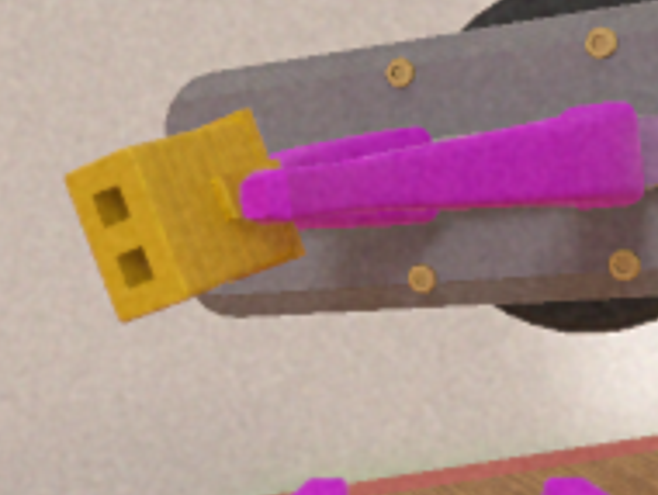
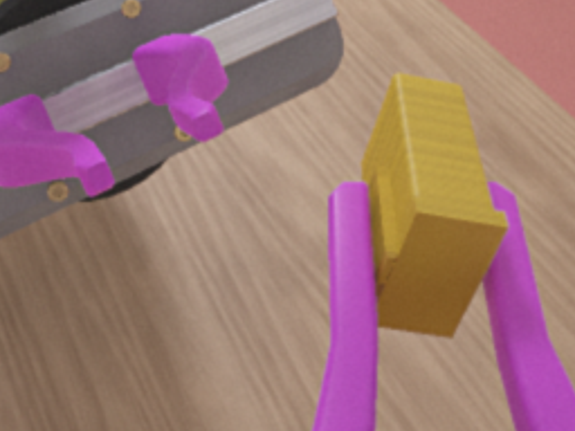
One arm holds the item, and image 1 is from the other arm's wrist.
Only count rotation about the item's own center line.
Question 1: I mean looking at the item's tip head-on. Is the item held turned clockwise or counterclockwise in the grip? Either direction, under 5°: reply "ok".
Counterclockwise
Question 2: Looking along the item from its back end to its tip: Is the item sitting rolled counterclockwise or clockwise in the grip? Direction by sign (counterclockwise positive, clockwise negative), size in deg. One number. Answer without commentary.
-14
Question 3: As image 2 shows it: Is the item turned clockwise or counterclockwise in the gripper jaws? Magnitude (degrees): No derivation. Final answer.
Clockwise, 14°
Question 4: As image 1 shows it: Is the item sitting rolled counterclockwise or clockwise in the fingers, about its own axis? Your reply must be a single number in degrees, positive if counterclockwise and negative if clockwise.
14
